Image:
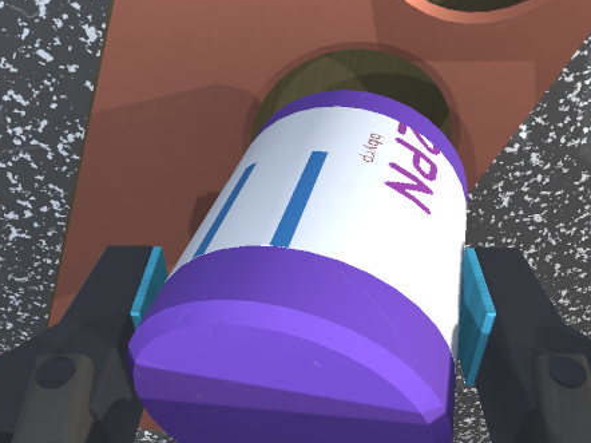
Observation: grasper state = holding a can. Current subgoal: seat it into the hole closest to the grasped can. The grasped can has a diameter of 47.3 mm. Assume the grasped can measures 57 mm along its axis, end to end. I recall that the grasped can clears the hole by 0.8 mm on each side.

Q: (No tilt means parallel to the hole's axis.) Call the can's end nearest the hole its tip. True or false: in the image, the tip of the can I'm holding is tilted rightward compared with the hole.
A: True
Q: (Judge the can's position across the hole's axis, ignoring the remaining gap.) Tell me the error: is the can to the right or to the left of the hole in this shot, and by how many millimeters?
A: To the left, 0.9 millimeters
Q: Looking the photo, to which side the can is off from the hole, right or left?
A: Left
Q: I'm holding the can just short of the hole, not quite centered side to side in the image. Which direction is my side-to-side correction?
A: Rightward.
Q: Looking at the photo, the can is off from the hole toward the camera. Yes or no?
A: Yes
